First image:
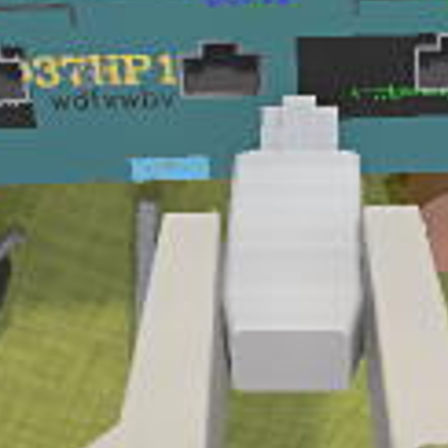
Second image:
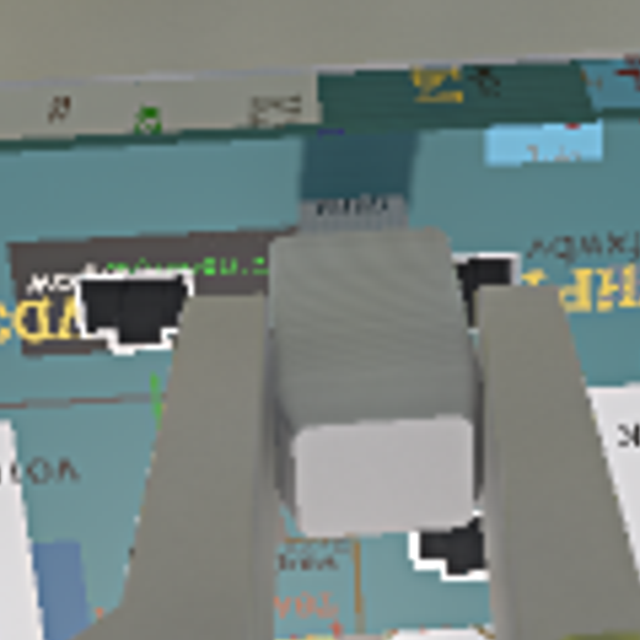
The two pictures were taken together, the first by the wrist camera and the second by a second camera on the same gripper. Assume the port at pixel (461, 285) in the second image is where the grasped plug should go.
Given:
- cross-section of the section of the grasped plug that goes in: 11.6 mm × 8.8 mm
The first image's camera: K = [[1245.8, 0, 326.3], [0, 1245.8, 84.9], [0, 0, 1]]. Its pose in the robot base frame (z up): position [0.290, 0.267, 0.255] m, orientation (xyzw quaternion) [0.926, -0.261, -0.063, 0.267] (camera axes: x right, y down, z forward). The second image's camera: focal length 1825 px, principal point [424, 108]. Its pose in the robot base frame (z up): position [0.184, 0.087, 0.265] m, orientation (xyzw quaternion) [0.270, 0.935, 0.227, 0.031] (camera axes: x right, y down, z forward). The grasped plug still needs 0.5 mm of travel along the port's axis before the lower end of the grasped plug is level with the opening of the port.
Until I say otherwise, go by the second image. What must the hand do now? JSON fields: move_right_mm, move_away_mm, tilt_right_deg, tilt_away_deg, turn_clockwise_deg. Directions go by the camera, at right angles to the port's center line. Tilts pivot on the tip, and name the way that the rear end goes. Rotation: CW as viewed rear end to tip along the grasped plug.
{"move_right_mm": 11.4, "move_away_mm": 9.8, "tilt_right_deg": -2, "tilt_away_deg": 4, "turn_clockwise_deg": 0}
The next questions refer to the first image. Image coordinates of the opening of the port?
[221, 74]
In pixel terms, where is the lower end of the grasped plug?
[300, 122]
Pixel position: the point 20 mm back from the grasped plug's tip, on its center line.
[297, 206]
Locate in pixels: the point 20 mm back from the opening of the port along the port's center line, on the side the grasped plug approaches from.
[214, 148]
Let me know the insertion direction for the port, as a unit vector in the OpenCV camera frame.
[-0.02, -0.53, 0.85]
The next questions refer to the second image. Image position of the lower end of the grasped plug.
[351, 224]
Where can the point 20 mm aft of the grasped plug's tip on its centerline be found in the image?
[363, 311]
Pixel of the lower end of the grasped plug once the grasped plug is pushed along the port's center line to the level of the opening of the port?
[351, 222]
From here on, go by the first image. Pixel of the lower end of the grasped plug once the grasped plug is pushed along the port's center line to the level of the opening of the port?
[300, 121]
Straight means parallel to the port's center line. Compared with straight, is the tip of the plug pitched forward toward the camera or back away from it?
The tip is pitched forward toward the camera.
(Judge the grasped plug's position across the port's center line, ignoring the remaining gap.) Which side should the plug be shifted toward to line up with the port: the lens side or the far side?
the lens side
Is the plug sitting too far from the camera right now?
Yes
